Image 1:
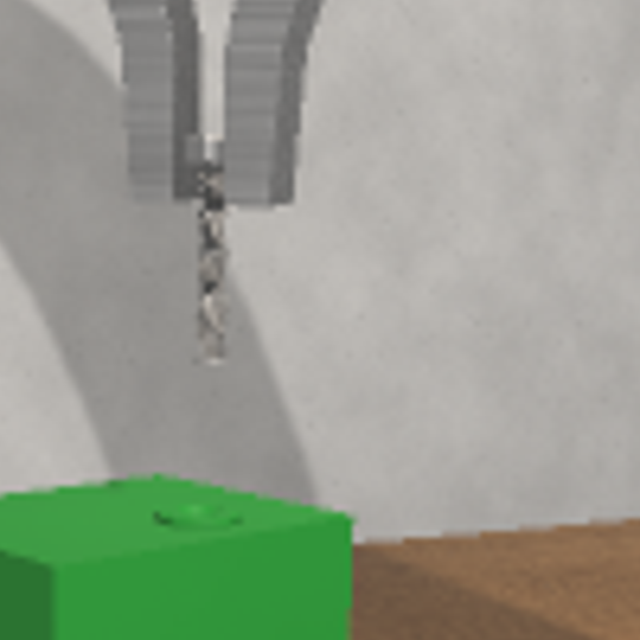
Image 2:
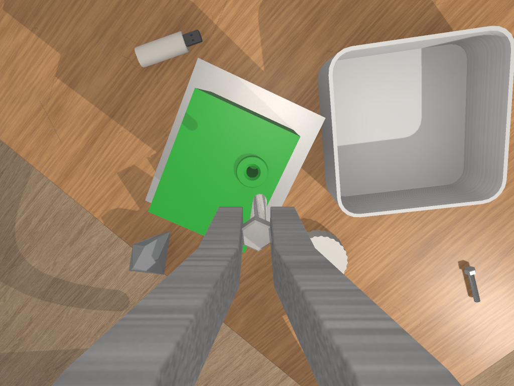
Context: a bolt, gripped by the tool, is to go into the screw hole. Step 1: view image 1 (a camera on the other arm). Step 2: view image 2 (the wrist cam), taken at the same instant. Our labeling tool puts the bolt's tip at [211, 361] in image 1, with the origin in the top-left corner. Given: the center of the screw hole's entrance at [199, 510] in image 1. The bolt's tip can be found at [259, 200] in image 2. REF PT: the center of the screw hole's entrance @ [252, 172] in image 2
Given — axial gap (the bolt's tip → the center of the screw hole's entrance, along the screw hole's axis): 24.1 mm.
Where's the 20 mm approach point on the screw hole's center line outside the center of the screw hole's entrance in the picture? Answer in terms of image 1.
[201, 383]
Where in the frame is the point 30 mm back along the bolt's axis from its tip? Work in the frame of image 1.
[214, 161]
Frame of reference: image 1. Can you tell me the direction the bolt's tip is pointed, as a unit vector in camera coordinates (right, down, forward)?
[-0.01, 0.99, 0.14]
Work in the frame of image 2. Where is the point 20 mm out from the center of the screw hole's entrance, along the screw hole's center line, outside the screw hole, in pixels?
[249, 183]
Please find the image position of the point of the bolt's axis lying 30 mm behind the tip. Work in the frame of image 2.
[256, 231]
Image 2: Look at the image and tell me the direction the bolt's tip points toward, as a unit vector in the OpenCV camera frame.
[0.04, -0.26, 0.97]
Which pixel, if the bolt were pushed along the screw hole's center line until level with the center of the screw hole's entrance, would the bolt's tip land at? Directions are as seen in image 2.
[261, 184]
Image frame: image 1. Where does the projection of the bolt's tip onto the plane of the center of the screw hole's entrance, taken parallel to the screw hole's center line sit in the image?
[208, 519]
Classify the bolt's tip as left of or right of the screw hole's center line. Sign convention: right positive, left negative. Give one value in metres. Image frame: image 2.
+0.004
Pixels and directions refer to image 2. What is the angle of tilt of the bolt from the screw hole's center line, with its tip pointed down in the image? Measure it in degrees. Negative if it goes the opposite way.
0
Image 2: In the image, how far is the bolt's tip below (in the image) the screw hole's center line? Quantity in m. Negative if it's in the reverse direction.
+0.005
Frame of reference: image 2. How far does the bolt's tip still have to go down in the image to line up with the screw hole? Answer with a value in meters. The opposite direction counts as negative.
-0.005
